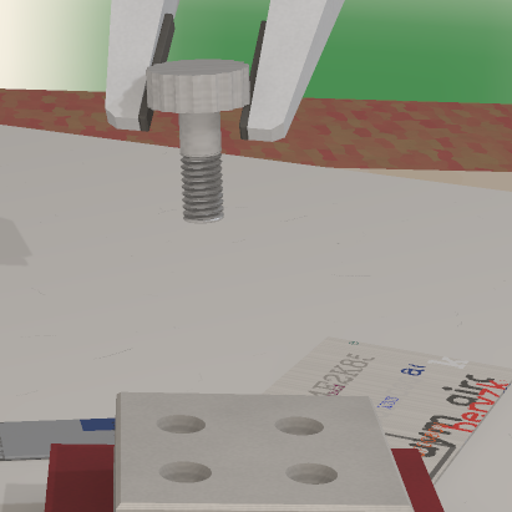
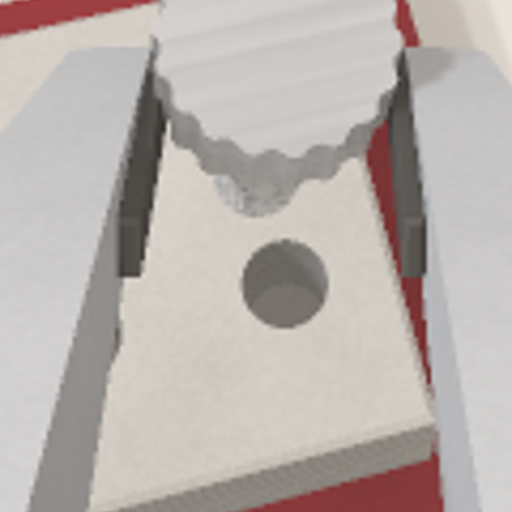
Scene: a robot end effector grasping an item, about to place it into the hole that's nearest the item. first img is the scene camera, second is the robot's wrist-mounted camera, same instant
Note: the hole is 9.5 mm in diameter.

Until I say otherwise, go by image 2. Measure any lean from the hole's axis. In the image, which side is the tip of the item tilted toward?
Left
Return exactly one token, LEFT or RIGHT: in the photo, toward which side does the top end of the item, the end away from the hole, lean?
RIGHT
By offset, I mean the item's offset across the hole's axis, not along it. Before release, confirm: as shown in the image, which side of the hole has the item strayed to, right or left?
Left
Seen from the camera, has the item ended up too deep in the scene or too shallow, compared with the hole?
Too shallow
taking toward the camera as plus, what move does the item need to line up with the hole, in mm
-3.0 mm
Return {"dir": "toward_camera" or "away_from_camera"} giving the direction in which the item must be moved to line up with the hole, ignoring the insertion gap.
{"dir": "away_from_camera"}
